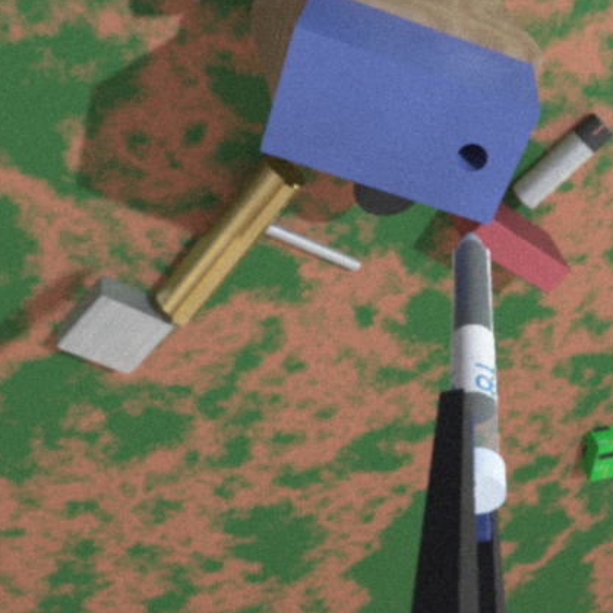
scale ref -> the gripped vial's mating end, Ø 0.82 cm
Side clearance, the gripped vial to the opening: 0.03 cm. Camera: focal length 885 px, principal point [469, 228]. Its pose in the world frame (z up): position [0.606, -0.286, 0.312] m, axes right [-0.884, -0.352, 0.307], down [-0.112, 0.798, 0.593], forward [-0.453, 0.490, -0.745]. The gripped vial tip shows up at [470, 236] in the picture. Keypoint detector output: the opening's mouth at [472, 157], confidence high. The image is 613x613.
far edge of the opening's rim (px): [472, 171]
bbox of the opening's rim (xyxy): [456, 143, 487, 171]
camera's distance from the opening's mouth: 24.8 cm
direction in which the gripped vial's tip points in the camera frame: [-0.01, -0.56, 0.83]
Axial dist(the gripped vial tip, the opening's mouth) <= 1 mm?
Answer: no
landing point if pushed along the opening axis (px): [470, 139]
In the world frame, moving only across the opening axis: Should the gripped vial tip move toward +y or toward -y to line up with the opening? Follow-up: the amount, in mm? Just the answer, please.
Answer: +y, 5.1 mm
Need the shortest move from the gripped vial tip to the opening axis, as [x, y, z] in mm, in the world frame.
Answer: [-2.3, 5.1, 0.8]
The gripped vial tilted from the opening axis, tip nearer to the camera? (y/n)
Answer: yes
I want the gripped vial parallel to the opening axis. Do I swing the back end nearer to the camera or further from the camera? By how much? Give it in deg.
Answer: nearer, 3°
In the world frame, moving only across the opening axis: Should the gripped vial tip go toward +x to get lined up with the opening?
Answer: no
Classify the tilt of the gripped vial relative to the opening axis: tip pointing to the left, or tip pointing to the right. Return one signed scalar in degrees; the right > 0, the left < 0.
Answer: 0
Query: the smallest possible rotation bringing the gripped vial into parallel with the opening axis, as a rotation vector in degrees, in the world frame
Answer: [2, 1, -1]
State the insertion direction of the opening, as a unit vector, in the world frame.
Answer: [-0.33, 0.00, -0.94]
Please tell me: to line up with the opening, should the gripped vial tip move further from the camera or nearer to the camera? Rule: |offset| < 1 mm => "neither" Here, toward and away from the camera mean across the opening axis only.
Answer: further
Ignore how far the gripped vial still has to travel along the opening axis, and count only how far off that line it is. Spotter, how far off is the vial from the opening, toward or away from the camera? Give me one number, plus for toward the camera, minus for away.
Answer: +5.6 mm
